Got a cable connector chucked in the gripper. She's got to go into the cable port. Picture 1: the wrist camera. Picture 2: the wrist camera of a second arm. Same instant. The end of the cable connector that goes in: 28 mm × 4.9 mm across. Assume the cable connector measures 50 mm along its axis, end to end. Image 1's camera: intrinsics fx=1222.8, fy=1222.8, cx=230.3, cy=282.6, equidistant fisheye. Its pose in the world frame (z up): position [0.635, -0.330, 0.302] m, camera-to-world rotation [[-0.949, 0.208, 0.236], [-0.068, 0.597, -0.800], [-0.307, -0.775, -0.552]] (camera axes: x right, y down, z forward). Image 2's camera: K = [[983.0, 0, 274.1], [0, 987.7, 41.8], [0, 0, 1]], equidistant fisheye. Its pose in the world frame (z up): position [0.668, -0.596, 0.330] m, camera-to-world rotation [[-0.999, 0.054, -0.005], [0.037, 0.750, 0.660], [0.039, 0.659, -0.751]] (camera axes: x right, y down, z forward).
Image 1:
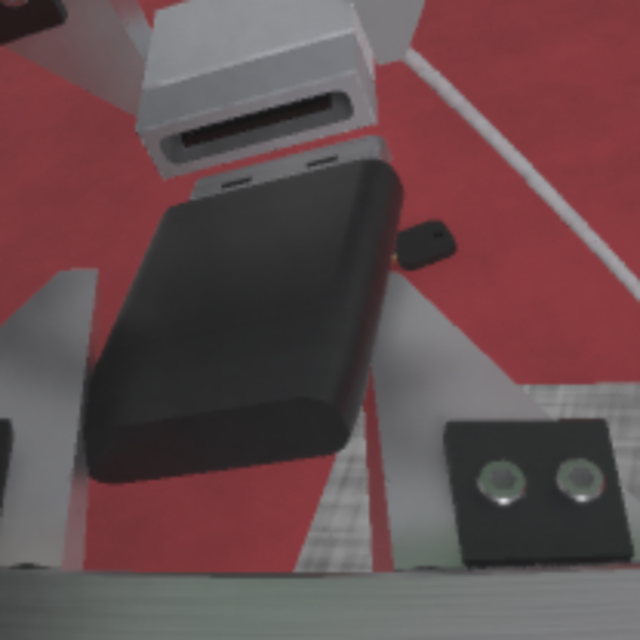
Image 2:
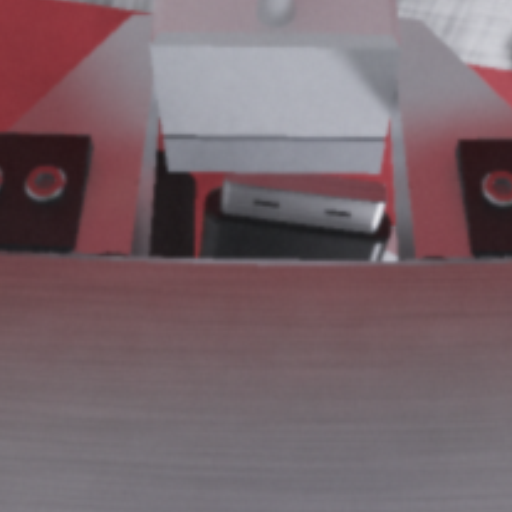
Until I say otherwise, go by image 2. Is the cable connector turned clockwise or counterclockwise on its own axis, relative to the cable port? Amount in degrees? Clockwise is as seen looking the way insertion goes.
4.0° counterclockwise

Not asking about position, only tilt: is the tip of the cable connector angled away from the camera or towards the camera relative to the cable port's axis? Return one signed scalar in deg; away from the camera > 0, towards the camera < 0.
9.5

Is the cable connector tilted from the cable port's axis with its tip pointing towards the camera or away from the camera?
Away

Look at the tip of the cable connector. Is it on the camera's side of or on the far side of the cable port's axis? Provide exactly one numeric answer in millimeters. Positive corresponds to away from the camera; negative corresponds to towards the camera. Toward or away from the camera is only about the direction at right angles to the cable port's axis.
0.3

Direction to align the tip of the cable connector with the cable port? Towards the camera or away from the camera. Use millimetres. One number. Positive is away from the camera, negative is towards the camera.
-0.3

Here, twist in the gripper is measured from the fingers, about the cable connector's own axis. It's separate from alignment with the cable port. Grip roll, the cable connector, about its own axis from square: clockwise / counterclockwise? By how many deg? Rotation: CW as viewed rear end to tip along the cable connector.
24.9° counterclockwise
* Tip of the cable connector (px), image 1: (291, 170)
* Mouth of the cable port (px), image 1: (255, 128)
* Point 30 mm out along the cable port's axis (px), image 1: (246, 281)
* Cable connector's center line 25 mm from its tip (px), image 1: (252, 288)
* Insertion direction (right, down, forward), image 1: [0.05, -0.72, 0.69]
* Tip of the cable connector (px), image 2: (306, 182)
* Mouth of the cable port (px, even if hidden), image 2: (274, 146)
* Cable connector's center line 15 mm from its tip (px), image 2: (294, 236)
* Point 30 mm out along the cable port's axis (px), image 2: (273, 235)
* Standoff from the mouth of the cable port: 11.1 mm
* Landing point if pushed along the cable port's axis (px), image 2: (308, 146)
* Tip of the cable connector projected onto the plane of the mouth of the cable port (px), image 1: (292, 119)

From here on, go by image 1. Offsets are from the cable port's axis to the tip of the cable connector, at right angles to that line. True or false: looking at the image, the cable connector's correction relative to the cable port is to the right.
False

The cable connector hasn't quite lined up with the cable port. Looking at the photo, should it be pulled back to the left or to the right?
It should be pulled back to the left.
